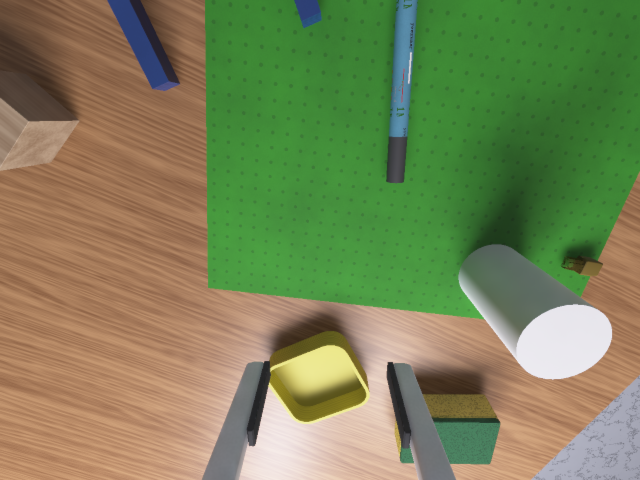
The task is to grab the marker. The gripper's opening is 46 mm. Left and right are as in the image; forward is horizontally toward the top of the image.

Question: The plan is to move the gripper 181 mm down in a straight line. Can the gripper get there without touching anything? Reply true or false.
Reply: true
